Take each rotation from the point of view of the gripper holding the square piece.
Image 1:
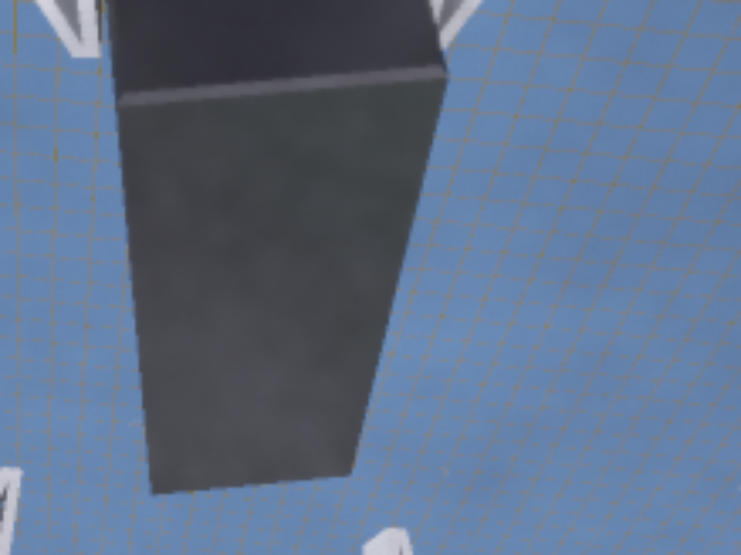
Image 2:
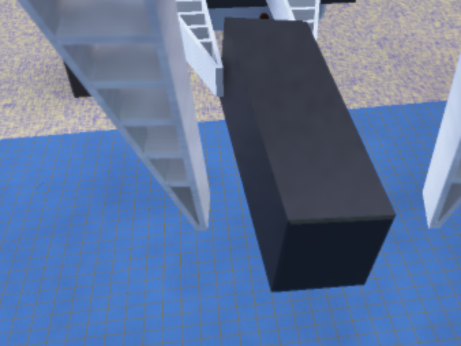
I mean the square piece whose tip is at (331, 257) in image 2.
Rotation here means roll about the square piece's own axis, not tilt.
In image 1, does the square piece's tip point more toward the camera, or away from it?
away
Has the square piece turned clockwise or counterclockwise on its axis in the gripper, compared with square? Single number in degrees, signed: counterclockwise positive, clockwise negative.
5
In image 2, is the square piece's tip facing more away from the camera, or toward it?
toward
